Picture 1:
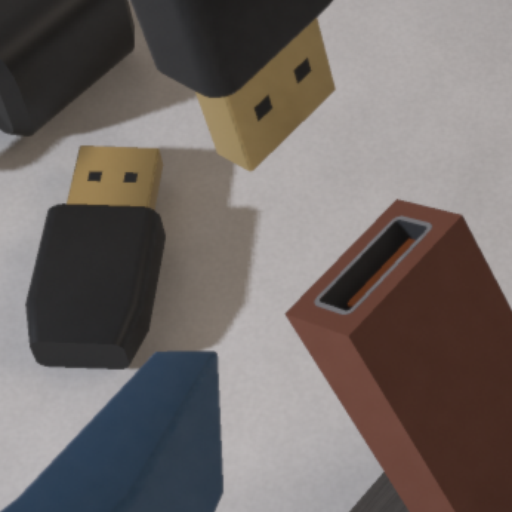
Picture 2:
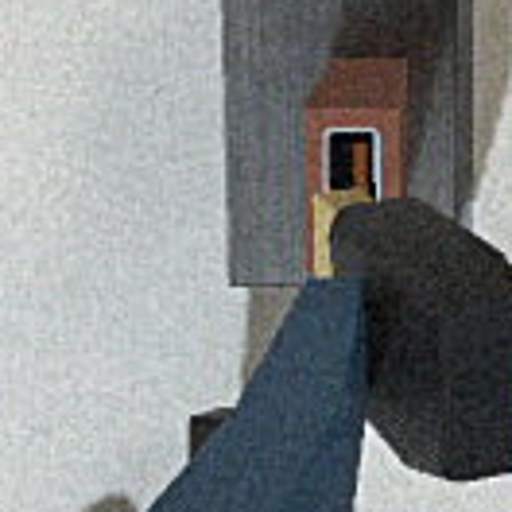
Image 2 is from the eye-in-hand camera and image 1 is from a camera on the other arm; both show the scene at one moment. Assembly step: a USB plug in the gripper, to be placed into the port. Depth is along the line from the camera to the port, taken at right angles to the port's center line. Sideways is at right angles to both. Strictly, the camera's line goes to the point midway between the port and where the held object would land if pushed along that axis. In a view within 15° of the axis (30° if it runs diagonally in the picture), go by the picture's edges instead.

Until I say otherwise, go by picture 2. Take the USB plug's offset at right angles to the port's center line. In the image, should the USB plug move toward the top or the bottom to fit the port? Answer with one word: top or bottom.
top
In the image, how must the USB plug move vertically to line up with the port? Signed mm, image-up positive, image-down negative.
+1.2 mm
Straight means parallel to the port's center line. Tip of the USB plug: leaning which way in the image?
Left
